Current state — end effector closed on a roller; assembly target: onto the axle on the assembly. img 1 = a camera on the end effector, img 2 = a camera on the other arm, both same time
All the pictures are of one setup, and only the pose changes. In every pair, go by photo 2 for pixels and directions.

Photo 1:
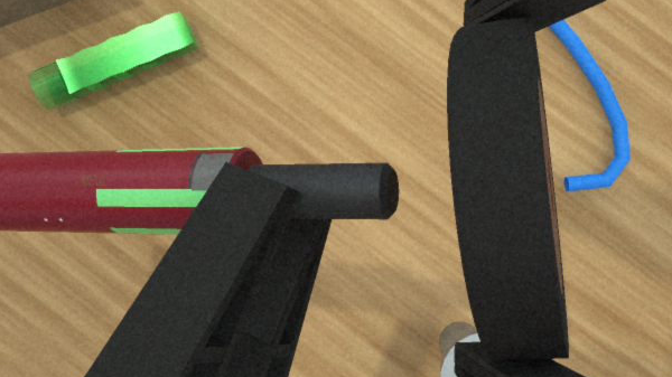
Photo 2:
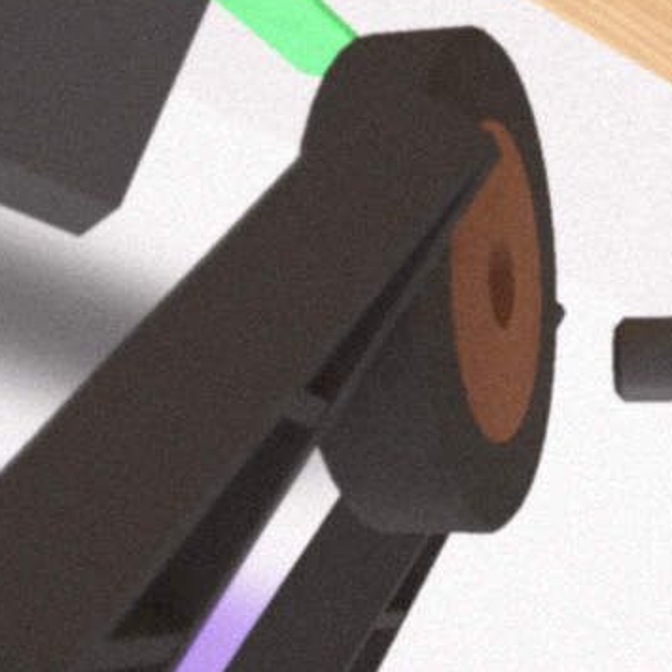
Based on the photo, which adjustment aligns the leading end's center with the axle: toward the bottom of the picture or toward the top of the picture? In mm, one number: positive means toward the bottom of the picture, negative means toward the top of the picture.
8
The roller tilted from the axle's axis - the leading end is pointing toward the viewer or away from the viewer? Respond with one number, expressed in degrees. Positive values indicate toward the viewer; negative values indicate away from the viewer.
6
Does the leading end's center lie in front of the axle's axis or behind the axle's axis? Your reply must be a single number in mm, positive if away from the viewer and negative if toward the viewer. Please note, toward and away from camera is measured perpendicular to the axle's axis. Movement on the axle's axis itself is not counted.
2
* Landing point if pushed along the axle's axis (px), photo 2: [614, 279]
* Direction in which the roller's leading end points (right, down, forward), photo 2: [0.97, -0.02, -0.22]

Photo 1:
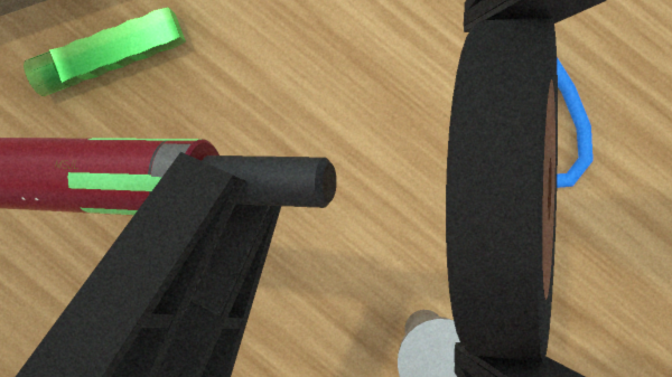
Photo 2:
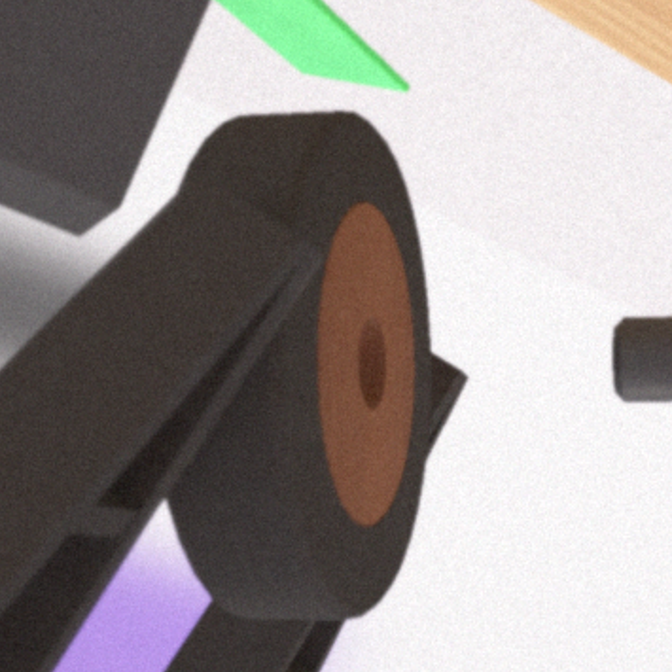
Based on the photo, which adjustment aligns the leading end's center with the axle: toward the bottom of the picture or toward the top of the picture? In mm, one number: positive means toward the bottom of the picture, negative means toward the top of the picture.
0
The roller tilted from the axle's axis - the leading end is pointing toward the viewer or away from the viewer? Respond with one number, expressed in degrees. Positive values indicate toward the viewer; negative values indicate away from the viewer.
0
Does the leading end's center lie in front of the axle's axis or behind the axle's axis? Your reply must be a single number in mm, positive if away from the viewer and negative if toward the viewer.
0
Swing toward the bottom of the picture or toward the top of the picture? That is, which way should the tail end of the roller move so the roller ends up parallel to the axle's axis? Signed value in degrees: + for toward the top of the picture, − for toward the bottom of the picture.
0
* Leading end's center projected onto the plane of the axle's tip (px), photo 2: [614, 359]
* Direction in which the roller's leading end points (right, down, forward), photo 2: [0.99, -0.02, -0.13]

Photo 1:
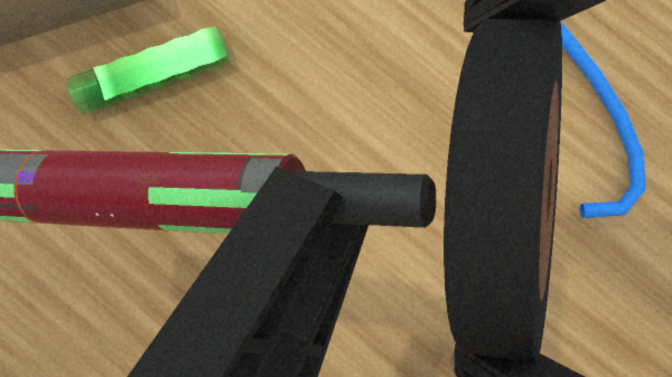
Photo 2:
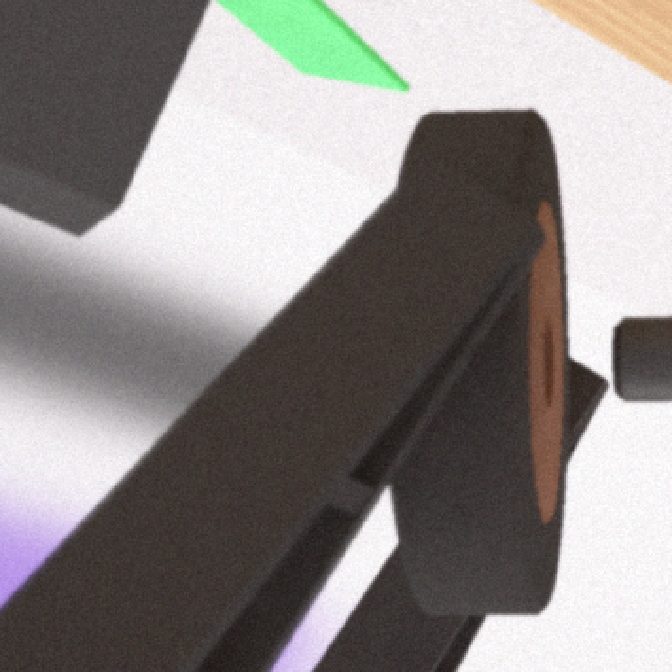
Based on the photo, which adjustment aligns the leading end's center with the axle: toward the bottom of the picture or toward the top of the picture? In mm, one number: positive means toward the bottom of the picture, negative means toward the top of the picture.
0
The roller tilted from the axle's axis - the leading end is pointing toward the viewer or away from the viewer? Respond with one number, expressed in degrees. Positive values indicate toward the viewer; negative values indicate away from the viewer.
-2
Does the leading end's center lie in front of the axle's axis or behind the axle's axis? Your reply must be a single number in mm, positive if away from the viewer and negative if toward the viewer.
3
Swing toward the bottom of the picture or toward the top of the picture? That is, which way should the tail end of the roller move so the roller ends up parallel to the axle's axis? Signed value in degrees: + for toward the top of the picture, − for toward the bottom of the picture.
0
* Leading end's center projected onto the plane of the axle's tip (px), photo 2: [616, 360]
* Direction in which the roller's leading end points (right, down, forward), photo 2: [1.00, -0.01, -0.09]

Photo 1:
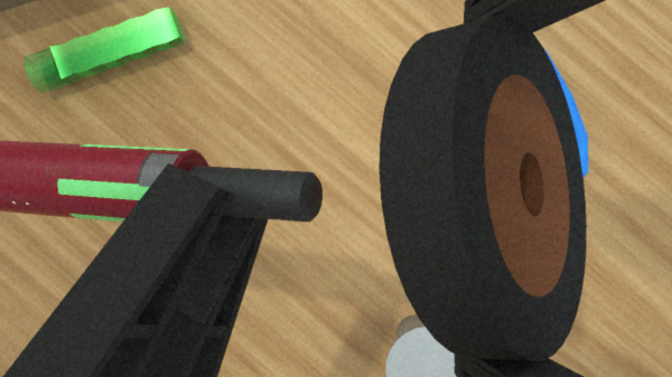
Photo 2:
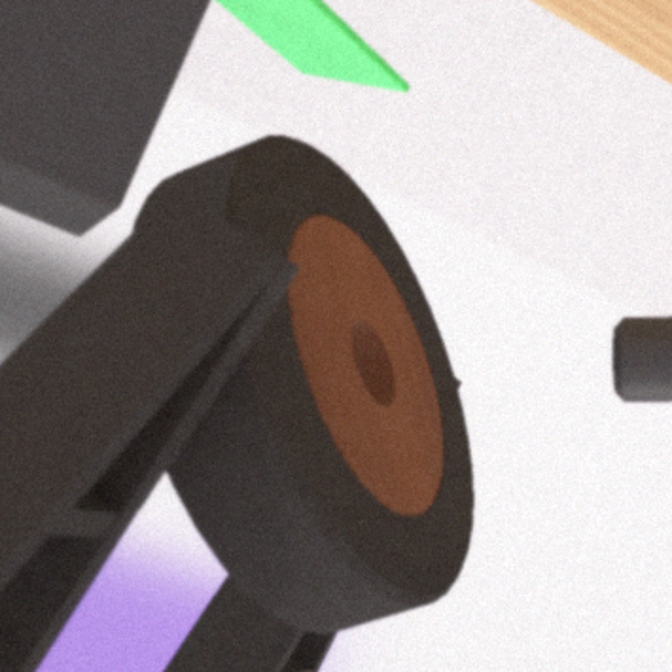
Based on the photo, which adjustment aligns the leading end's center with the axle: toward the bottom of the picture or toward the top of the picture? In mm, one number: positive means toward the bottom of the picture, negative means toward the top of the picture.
0
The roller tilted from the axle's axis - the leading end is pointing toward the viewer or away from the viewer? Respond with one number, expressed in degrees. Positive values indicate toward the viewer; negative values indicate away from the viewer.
6
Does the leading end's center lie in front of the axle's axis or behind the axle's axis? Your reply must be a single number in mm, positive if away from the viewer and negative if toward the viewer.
3
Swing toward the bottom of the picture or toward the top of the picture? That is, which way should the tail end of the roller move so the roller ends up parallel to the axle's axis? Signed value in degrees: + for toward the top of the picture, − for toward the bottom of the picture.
17
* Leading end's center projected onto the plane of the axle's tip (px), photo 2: [616, 359]
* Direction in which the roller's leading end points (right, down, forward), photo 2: [0.92, -0.32, -0.21]

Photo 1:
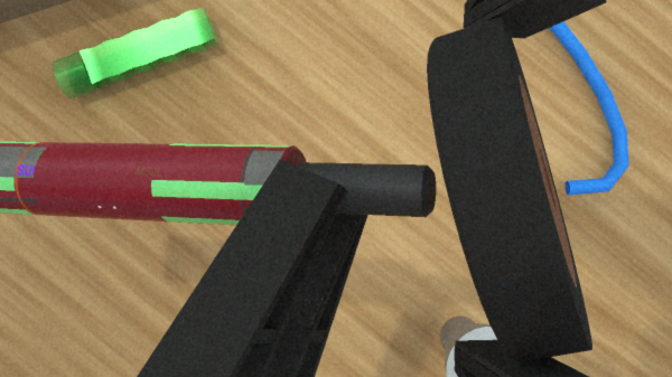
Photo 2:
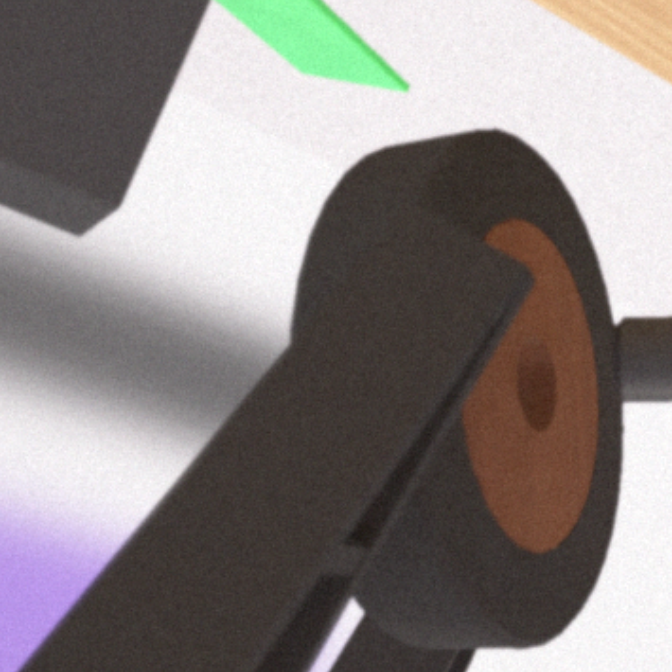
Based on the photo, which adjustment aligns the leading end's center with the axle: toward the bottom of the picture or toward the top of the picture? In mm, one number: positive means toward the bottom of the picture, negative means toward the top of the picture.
-2
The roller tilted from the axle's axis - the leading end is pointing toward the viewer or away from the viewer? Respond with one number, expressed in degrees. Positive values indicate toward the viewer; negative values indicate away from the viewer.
15
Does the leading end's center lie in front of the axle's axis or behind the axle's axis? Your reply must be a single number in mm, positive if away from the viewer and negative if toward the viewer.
-1
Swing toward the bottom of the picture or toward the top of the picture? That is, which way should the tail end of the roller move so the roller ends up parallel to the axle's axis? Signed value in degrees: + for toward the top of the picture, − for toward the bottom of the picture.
4
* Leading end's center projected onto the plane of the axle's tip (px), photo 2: [613, 382]
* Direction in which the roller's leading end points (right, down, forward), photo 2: [0.92, -0.09, -0.38]

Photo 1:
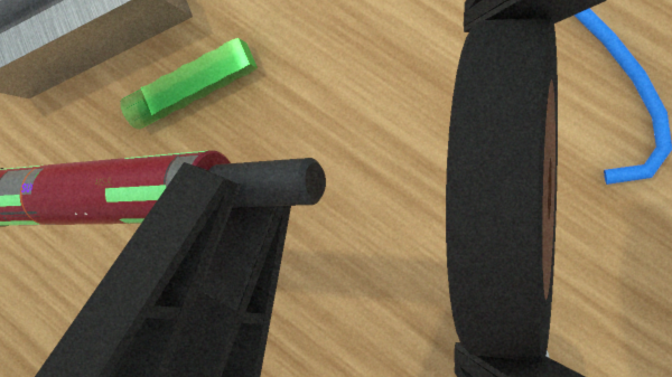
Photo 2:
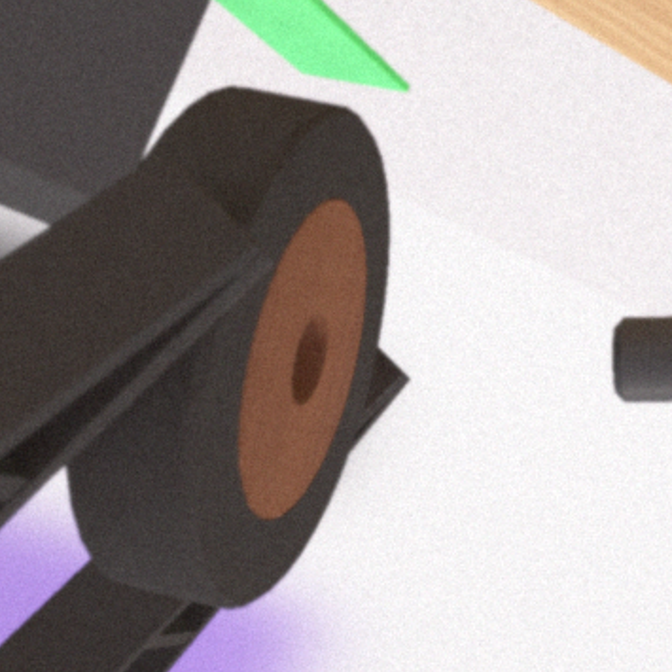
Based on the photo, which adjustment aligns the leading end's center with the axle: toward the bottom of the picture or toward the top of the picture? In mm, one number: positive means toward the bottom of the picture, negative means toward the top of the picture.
1
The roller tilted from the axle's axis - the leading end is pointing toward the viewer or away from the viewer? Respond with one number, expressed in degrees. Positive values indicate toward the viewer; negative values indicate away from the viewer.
-1
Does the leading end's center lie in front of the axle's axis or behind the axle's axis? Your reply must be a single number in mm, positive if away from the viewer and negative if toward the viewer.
-2
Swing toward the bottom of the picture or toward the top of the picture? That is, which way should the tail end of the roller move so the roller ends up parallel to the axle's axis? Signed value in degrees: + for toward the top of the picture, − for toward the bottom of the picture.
-13
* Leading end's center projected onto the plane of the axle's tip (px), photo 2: [612, 354]
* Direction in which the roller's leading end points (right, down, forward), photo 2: [0.97, 0.21, -0.11]
